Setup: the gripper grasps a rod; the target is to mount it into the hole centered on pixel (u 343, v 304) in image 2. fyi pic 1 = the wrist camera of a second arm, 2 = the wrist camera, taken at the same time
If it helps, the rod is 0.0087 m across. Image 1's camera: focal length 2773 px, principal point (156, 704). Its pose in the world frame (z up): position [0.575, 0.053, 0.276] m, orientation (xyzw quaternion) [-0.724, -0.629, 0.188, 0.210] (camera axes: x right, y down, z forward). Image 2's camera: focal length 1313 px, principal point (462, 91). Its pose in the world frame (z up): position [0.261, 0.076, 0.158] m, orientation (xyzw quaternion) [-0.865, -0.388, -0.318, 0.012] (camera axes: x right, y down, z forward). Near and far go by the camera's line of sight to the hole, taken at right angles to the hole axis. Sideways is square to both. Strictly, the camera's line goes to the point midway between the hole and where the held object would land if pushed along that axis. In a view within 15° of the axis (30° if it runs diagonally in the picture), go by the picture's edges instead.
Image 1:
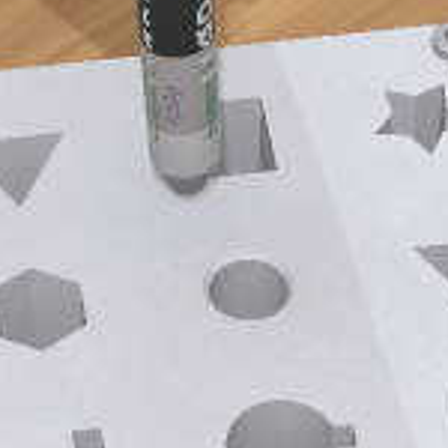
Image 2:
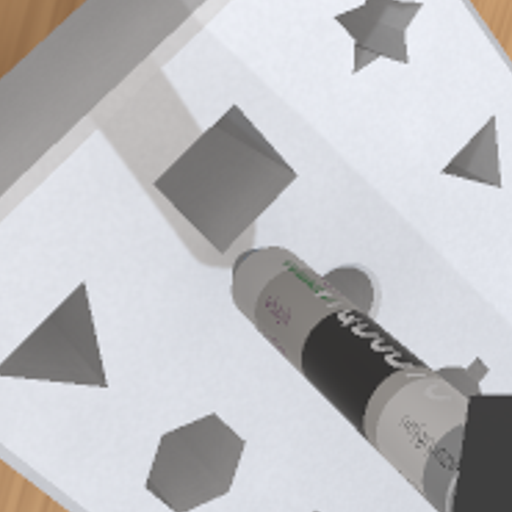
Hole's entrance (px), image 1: (249, 285)
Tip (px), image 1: (187, 182)
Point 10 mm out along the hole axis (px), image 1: (250, 227)
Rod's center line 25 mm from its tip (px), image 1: (176, 23)
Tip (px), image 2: (250, 267)
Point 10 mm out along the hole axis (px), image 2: (385, 335)
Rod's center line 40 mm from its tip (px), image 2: (419, 423)
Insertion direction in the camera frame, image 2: [-0.56, -0.23, 0.80]
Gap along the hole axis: 2.3 mm
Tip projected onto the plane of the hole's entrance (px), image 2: (241, 260)
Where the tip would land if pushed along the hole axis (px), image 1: (187, 195)
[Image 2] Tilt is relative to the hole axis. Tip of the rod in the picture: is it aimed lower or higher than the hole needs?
higher
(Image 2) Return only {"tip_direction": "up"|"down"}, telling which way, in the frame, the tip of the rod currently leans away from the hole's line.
{"tip_direction": "up"}
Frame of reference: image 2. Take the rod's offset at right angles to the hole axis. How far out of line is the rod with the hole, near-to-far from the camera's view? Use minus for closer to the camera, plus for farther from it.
-15.7 mm
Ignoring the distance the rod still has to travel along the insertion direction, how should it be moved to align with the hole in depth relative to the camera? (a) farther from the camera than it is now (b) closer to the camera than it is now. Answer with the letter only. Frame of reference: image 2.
a
